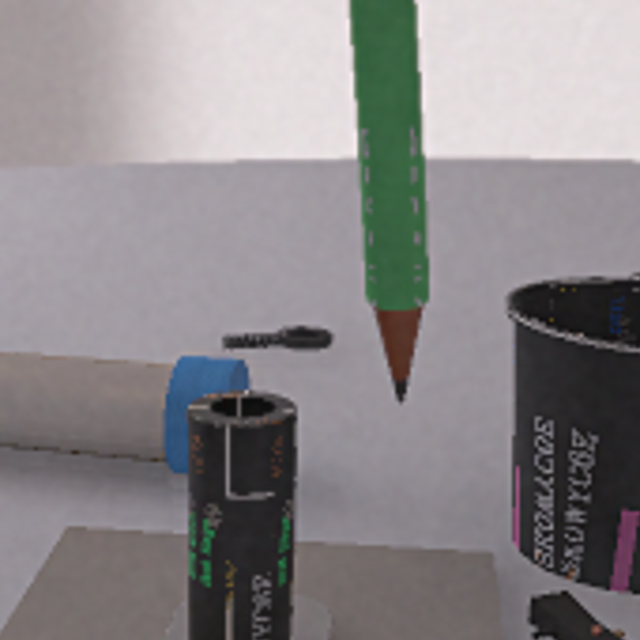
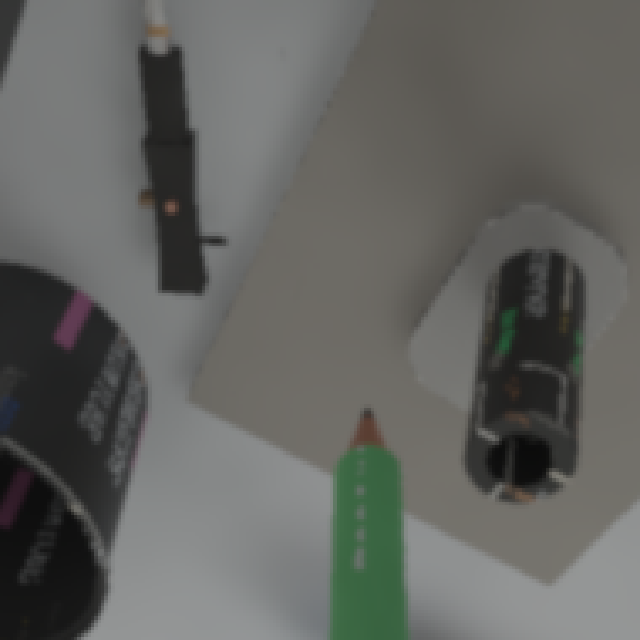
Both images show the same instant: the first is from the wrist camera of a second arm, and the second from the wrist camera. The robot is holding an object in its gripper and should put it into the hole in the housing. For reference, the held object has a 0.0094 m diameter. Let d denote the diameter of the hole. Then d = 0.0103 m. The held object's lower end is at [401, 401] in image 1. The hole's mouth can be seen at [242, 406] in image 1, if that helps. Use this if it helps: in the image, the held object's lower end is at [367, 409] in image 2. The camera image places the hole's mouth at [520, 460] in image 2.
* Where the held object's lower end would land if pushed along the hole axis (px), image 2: [368, 406]
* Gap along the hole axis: 1 mm
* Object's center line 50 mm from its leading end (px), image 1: [387, 79]
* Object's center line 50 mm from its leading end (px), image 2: [368, 632]
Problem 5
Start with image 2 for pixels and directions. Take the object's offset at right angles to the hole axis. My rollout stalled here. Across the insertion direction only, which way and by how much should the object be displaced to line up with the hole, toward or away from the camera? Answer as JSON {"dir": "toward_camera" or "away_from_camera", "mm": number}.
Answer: {"dir": "away_from_camera", "mm": 6}
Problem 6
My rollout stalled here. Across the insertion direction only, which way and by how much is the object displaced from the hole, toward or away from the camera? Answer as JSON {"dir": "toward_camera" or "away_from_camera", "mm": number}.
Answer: {"dir": "toward_camera", "mm": 6}
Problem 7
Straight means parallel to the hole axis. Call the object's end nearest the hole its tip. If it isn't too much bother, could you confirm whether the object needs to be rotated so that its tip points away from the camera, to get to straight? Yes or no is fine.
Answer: No
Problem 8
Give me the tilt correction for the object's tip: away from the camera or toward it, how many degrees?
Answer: Toward the camera, 7°
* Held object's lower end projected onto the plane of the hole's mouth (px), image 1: [400, 405]
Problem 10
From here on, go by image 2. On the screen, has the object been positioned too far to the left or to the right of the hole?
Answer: It has been positioned too far to the left.
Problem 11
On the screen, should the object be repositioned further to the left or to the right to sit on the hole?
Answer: It should be repositioned further to the right.
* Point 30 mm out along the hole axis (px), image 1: [243, 211]
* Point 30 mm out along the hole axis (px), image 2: [506, 602]
